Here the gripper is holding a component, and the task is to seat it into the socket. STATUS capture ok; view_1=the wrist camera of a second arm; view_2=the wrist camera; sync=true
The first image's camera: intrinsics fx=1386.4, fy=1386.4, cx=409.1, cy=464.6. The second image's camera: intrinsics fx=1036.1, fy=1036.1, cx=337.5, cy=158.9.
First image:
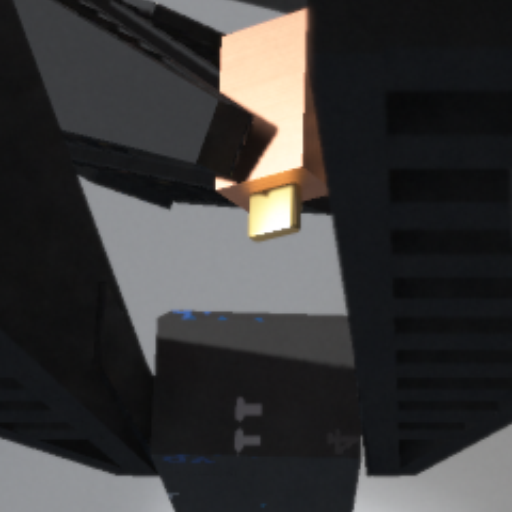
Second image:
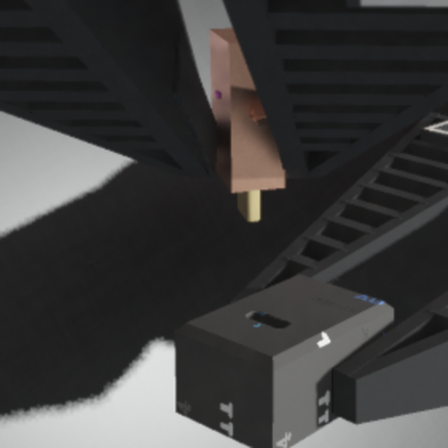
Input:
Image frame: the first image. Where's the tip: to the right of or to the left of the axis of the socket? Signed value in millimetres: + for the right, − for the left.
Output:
0
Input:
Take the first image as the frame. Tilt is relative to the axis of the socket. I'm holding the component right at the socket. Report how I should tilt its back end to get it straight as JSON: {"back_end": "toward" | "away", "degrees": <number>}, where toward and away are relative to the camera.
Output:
{"back_end": "toward", "degrees": 2}
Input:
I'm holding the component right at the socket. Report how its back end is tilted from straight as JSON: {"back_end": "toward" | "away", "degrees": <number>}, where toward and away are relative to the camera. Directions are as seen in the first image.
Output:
{"back_end": "away", "degrees": 2}
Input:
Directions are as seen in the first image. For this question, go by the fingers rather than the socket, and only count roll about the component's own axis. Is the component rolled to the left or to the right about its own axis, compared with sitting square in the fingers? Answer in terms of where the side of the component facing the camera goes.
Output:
Right
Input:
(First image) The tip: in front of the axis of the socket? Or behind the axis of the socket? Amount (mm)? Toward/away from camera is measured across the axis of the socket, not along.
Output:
5 mm behind
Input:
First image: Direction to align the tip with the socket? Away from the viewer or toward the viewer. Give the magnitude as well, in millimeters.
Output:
5 mm toward
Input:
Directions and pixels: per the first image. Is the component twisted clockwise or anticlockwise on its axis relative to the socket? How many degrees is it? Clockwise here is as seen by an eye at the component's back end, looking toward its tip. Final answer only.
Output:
33° clockwise
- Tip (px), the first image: x=274, y=234
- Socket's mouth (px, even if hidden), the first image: x=269, y=368
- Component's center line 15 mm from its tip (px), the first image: x=277, y=127
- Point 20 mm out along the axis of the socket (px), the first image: x=273, y=212
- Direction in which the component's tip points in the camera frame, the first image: [0.00, 0.96, -0.27]
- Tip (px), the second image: x=248, y=214
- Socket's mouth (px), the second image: x=267, y=319
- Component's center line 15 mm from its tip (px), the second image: x=246, y=120
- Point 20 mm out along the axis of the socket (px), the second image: x=268, y=202
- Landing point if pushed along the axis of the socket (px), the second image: x=248, y=328
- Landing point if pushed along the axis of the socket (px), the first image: x=270, y=380
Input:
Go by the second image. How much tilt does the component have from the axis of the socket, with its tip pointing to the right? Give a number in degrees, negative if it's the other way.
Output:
1
